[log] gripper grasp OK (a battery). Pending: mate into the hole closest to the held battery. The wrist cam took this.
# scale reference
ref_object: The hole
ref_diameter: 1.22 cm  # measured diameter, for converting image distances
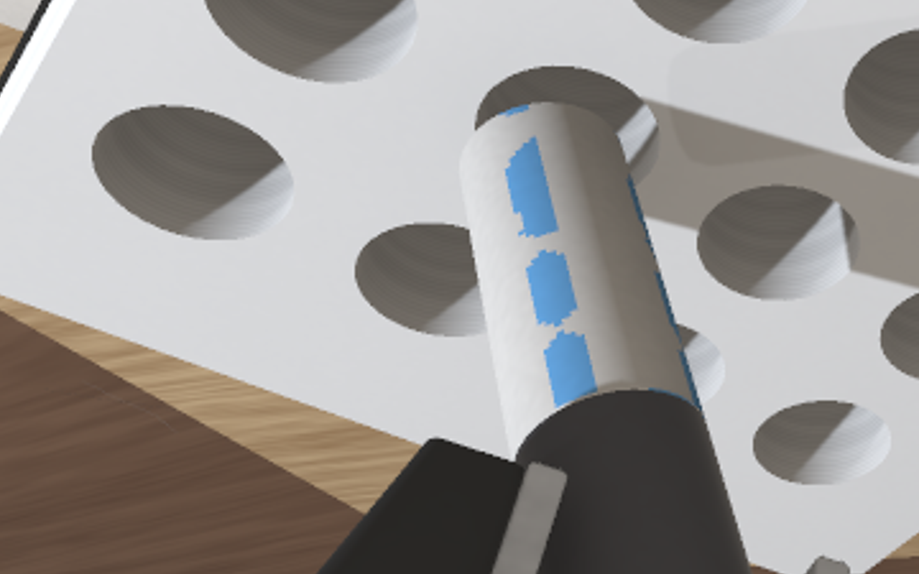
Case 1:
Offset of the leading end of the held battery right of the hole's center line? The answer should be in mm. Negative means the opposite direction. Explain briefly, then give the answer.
Tip at (542, 162), hole at (569, 136)
Gap along the axis ≈ 3.4 mm
Pushed straight in, it lands at (548, 129)
Its miss has a component of 22.1 px left
Scale that way ≈ 15.41 px/mm
Offset = 22.1 / 15.41 = 1.4 mm
Final answer: -1.4

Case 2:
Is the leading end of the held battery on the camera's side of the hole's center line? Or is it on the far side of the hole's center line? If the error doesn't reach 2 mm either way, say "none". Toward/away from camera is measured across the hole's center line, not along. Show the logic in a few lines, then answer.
Tip at (542, 162), hole at (569, 136)
Gap along the axis ≈ 3.4 mm
Pushed straight in, it lands at (548, 129)
Its miss has a component of 4.0 px towards the camera
Scale that way ≈ 11.08 px/mm
Offset = 4.0 / 11.08 = 0.4 mm
Final answer: none

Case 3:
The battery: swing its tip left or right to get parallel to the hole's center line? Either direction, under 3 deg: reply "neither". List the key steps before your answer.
Tip at (542, 162)
30 mm back along its center line: (629, 519)
If it were straight, that would be at (477, 545)
The difference has a component of 145.5 px right
At about 20.0 px/mm, that's 145.5 / 20.0 = 7.3 mm
Its back end leans asin(7.3 / 30) = 14° that way, so its tip points left
Final answer: right
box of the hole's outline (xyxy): [475, 65, 660, 202]
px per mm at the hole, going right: 15.3
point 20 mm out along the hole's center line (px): (535, 356)
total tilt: 15 deg
